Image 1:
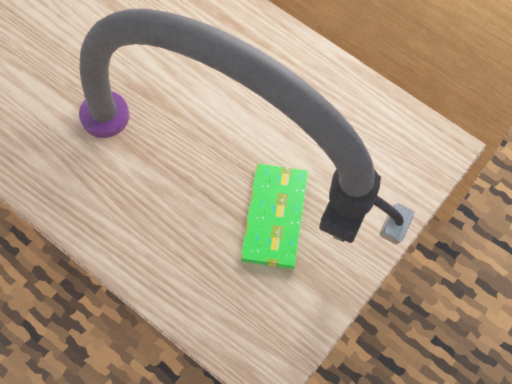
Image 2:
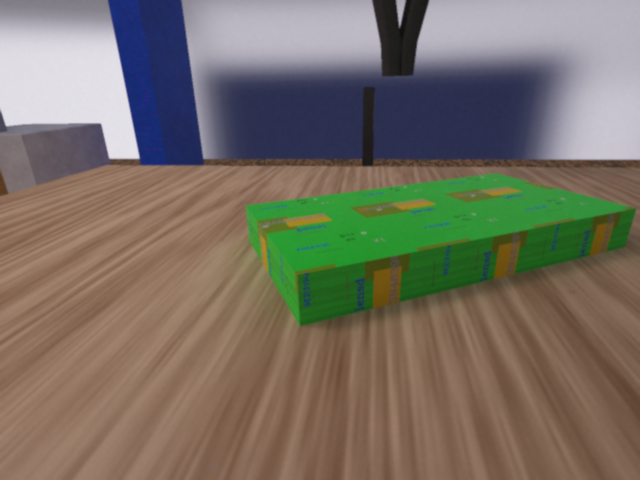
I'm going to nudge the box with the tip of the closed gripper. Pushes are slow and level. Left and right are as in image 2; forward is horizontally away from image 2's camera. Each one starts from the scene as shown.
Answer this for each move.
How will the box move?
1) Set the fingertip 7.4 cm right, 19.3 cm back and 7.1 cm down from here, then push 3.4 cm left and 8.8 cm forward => It slides, and turns counterclockwise by about 25° (seen from above).
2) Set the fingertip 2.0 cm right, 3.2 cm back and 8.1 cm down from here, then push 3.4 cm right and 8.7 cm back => It slides, and turns clockwise by about 35° (seen from above).
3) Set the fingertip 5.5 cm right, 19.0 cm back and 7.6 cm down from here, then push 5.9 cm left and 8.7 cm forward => It slides, and turns counterclockwise by about 10° (seen from above).
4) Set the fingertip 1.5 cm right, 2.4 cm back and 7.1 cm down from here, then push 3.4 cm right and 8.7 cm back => It slides, and turns clockwise by about 30° (seen from above).
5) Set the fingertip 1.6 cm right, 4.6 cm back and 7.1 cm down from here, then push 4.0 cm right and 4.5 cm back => It slides, and turns clockwise by about 25° (seen from above).
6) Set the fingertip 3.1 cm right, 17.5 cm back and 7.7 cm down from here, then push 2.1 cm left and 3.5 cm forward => It slides along with almost no turn.
